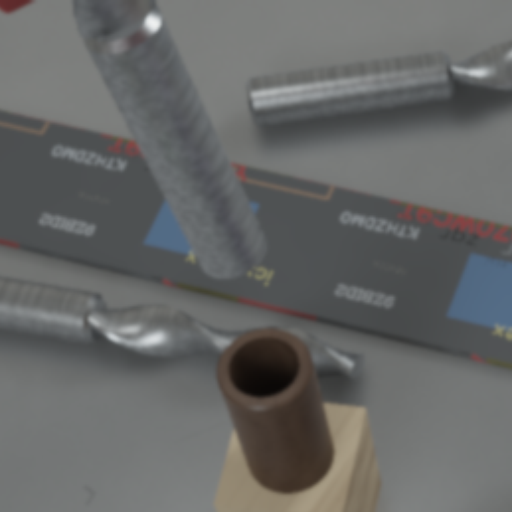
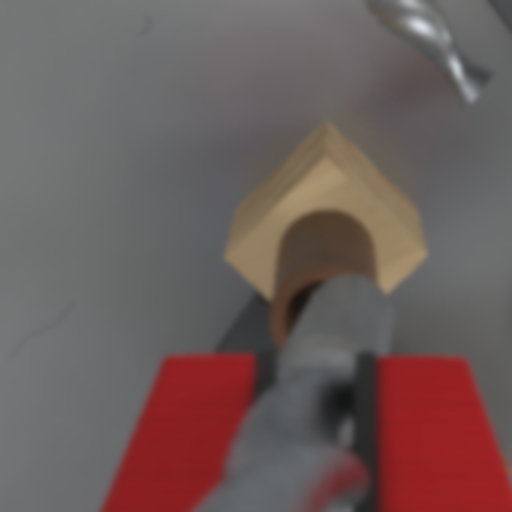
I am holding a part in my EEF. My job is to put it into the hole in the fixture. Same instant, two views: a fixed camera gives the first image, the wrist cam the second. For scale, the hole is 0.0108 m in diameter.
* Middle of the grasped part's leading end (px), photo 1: [235, 256]
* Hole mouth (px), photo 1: [264, 367]
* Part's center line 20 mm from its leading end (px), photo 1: [184, 154]
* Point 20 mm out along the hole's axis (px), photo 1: [240, 289]
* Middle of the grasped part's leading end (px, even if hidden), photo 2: [350, 316]
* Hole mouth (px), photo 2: [325, 319]
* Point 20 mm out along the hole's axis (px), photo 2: [325, 380]
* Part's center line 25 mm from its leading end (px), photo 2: [336, 357]
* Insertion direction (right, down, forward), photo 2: [-0.06, -0.14, 0.99]
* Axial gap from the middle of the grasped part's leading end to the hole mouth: 18 mm
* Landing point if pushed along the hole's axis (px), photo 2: [348, 268]
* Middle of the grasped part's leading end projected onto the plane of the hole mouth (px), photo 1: [256, 327]

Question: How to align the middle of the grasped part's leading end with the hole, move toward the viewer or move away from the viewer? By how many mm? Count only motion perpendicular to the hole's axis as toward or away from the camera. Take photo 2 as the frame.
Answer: 7 mm away

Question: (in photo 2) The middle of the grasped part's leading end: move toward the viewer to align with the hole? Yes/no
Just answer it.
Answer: No

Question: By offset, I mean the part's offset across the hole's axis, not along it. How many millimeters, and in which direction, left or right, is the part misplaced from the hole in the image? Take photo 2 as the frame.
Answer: 3 mm, right

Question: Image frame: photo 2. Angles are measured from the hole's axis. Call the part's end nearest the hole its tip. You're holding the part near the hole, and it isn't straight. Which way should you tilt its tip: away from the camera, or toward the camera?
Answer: toward

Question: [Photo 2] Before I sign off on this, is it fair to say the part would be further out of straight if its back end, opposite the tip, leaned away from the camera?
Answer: No

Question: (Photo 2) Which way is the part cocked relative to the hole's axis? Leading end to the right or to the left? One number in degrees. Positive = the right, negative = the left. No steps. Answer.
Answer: 4
